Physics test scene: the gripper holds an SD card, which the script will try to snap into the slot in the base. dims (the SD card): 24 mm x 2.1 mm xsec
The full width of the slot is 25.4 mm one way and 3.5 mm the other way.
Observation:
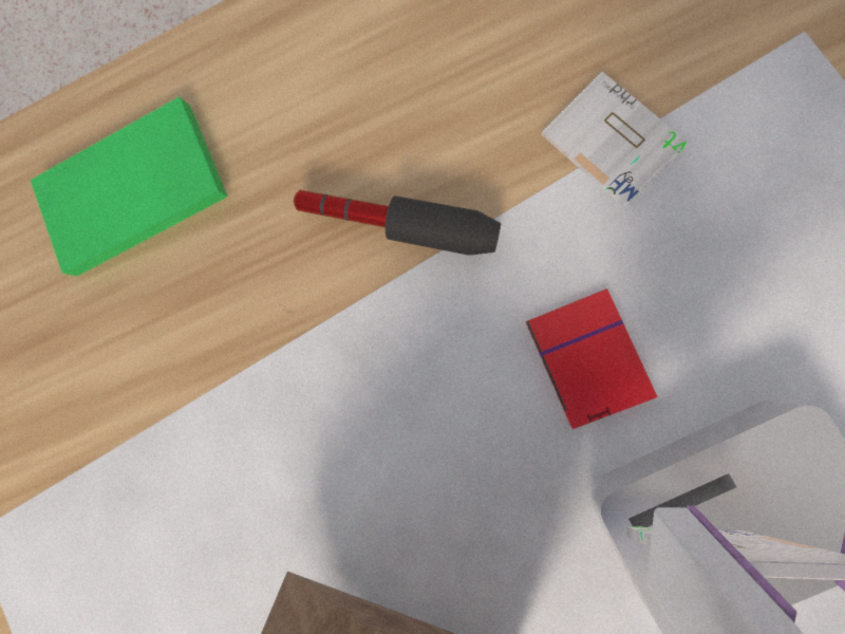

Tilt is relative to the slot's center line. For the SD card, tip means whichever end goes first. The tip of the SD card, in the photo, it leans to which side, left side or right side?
left

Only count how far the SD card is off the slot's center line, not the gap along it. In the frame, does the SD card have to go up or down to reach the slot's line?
It has to go up in the frame.

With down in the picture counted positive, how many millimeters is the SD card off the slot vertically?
2.1 mm

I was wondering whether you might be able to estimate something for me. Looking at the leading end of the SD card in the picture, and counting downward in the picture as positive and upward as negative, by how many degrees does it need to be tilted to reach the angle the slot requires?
-12°

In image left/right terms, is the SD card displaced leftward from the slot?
Yes

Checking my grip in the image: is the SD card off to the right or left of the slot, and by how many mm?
Left, 5.2 mm

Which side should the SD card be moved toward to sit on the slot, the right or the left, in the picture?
right

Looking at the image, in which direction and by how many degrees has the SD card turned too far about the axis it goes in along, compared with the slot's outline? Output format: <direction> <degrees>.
clockwise 28

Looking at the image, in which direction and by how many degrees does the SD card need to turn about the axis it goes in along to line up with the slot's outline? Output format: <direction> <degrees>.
counterclockwise 28

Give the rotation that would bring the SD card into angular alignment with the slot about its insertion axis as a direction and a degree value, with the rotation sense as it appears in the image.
anticlockwise 28 deg
